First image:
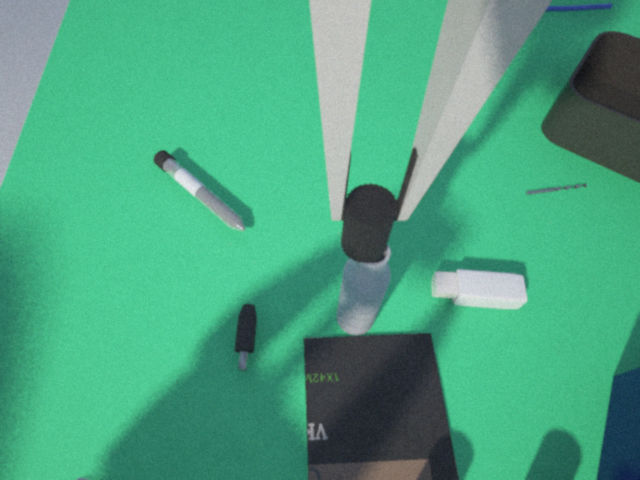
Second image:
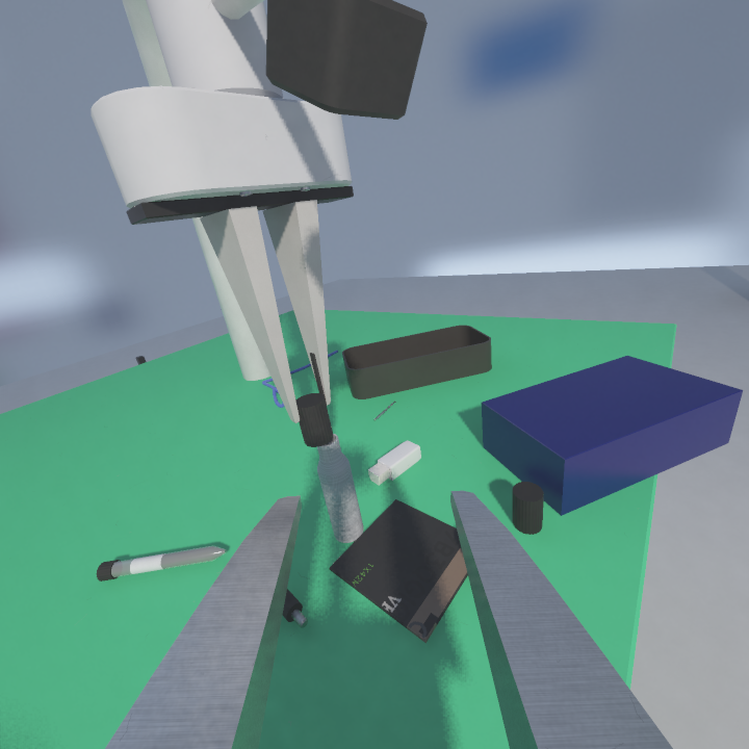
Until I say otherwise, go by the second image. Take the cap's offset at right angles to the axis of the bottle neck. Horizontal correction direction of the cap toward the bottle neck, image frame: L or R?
R

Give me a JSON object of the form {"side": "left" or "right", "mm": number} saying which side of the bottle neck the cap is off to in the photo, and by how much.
{"side": "left", "mm": 5}
